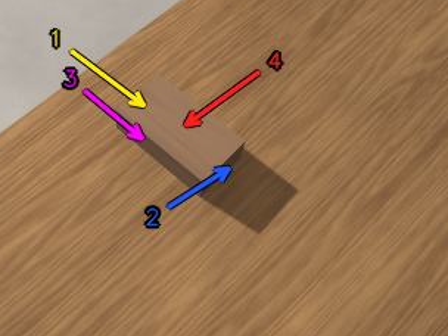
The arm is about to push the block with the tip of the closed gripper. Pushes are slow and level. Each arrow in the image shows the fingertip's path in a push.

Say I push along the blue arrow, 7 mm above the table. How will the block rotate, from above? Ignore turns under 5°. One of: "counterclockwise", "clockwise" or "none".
counterclockwise
